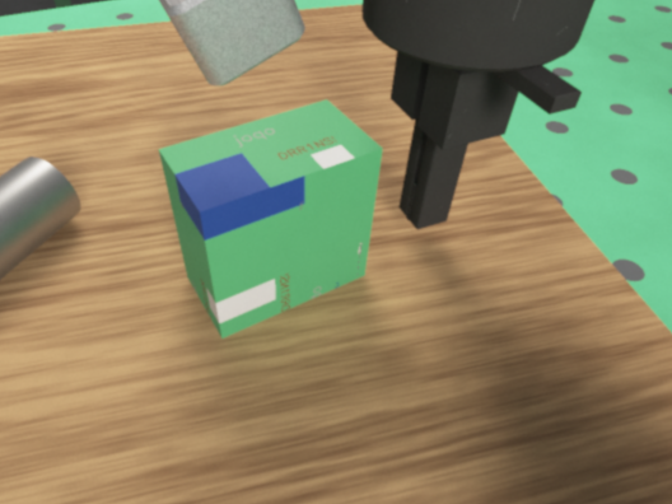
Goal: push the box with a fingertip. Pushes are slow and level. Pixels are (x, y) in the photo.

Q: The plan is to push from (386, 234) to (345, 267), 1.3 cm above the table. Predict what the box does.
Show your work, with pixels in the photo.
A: In the photo, it goes mostly left.
The center of mass is at (274, 220). Projected to the push's height, it's at (275, 257).
The push's line passes below the center of mass.
Pushing left, below the center of mass, turns it clockwise.
Answer: It slides, and turns clockwise by about 10° (seen from above).
